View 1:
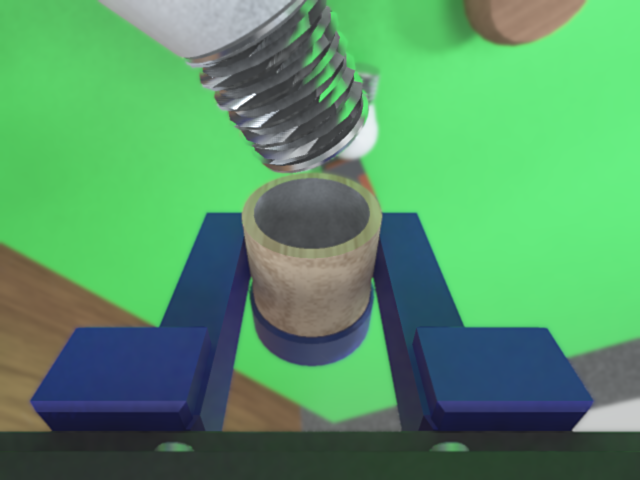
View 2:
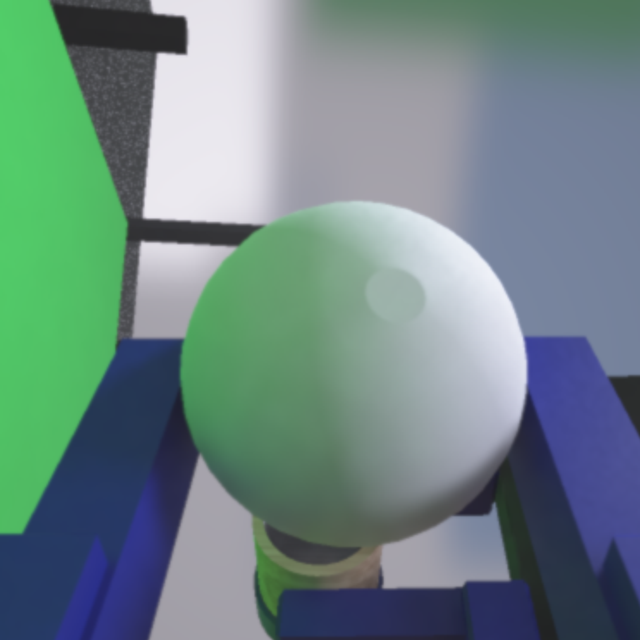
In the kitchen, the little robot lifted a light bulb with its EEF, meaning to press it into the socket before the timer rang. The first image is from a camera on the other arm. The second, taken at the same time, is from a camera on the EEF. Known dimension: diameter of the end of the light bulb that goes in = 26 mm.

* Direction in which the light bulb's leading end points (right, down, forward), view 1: [0.42, 0.56, 0.71]
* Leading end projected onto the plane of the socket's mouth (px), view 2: (303, 515)
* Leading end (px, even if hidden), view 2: (302, 468)

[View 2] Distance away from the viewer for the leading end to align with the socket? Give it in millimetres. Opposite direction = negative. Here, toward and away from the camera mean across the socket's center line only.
-0.3

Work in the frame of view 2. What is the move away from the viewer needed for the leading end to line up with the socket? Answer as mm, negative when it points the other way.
-0.3
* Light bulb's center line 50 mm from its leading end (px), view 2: (345, 388)
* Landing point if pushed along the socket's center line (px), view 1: (312, 200)
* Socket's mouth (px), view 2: (318, 516)
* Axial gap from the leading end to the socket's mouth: 17.7 mm

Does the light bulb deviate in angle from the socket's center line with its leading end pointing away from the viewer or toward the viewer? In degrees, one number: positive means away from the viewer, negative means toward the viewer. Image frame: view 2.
26

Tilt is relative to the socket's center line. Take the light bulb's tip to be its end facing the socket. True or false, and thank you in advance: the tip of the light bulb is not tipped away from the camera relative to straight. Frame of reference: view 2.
False
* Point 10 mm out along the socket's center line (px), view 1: (311, 171)
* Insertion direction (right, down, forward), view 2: [-0.02, 0.73, 0.69]
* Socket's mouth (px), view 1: (311, 209)
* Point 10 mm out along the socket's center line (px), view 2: (319, 490)
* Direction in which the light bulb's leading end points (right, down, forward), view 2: [-0.18, 0.35, 0.92]
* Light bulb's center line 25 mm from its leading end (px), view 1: (245, 10)
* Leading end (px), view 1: (312, 130)

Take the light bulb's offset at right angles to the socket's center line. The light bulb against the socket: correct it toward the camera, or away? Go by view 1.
toward the camera

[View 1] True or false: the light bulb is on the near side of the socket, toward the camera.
False
